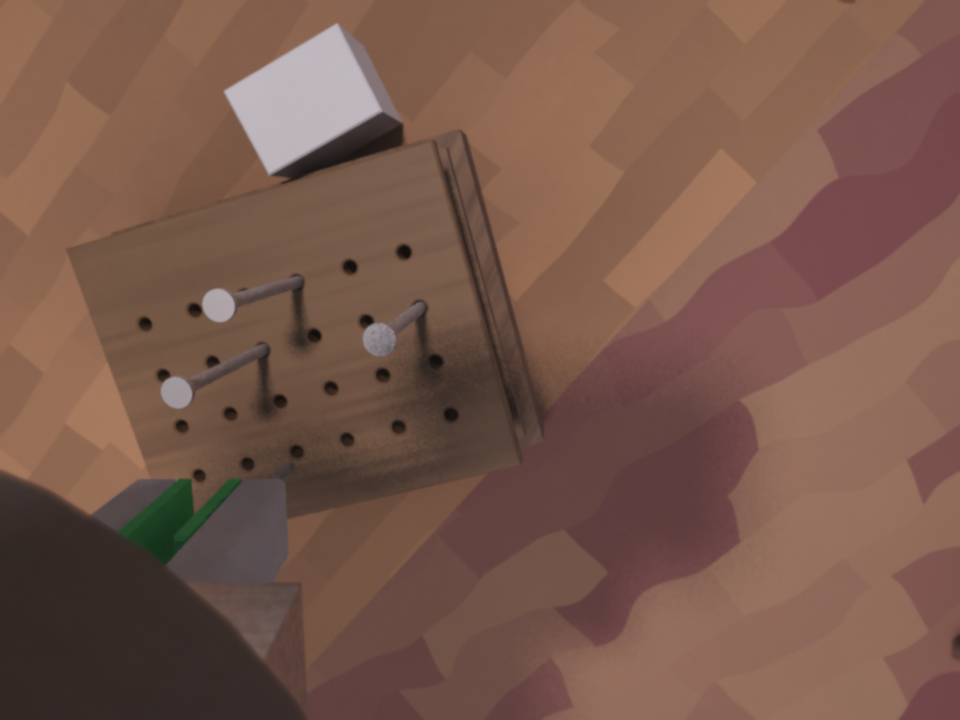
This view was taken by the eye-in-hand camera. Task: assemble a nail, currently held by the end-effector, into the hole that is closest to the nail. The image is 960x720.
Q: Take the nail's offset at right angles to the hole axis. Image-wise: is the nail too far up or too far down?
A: Too far down

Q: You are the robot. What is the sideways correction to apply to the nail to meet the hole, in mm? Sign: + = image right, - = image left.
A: +0.7 mm

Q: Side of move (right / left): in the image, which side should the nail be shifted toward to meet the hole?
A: Right

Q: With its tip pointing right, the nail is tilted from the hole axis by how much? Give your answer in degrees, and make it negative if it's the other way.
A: 3
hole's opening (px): (296,452)
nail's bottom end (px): (293,463)
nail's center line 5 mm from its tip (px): (282,473)
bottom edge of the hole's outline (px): (296,459)
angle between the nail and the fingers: 9°
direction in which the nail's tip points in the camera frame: [0.14, -0.21, 0.97]
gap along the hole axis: 0.2 mm
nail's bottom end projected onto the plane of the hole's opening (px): (293,463)
